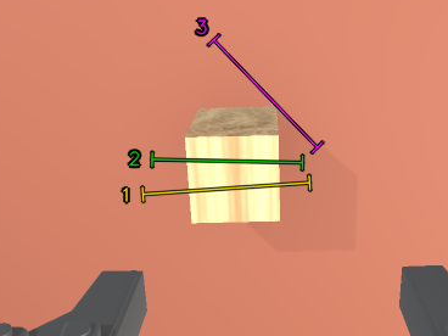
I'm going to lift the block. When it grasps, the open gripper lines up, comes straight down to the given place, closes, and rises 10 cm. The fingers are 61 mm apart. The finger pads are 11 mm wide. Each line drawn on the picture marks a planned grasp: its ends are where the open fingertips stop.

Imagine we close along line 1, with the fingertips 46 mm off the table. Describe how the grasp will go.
The fingers miss it, and close on air.
